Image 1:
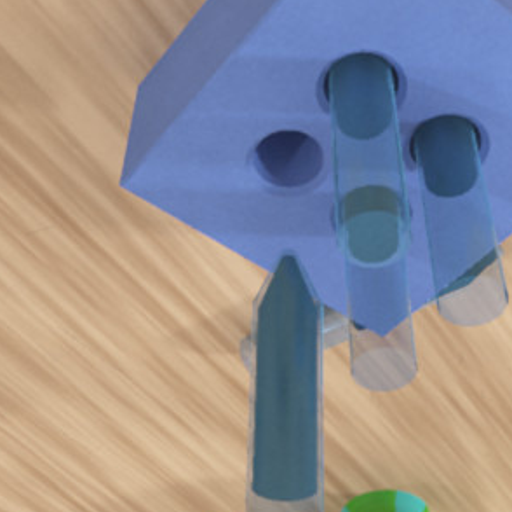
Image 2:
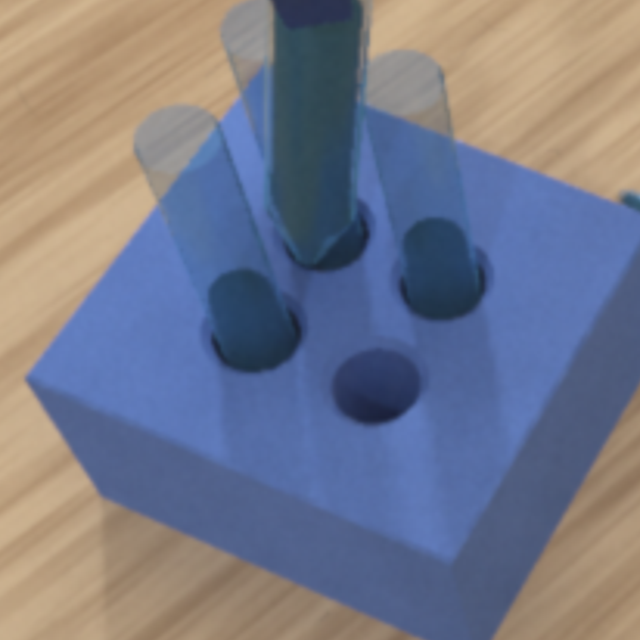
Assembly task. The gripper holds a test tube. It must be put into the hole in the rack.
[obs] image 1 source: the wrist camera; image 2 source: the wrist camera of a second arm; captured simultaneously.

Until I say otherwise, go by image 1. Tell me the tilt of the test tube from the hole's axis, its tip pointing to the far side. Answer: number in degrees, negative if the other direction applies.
-14

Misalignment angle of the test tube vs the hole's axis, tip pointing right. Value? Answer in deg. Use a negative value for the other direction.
0

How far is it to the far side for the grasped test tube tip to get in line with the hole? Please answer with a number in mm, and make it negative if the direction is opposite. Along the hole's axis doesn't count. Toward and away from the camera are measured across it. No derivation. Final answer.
3
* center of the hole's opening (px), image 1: (288, 163)
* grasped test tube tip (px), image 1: (288, 253)
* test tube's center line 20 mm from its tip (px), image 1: (286, 392)
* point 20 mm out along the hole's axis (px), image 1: (288, 254)
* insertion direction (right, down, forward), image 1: [0.01, -0.70, 0.71]
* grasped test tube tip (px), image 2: (307, 256)
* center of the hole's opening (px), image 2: (374, 380)
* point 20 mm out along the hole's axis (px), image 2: (342, 271)
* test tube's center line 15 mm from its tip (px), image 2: (312, 151)
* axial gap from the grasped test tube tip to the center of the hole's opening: 23 mm
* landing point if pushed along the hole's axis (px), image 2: (349, 385)
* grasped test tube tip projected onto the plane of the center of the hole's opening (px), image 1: (288, 147)
